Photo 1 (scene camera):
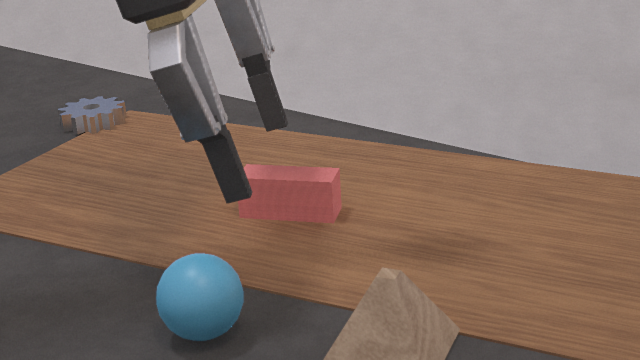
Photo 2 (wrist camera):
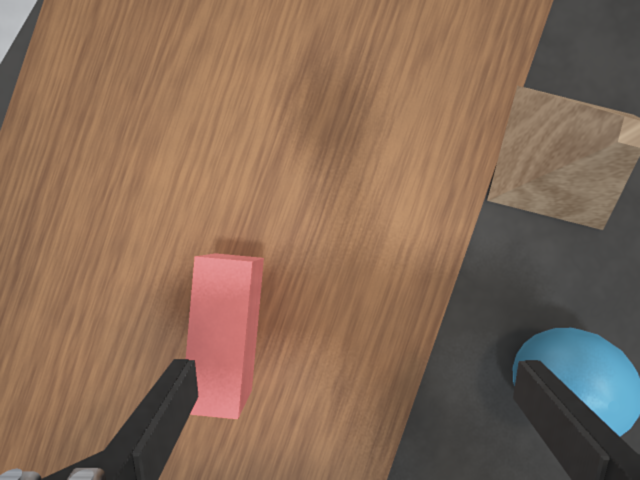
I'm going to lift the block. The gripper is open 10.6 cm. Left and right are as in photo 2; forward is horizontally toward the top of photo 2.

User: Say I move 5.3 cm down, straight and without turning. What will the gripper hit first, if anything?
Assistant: The block

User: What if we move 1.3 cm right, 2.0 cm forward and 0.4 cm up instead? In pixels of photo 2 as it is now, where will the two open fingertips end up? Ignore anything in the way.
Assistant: (231, 320) and (562, 320)

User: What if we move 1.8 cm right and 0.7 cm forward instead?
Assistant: (250, 357) and (569, 358)
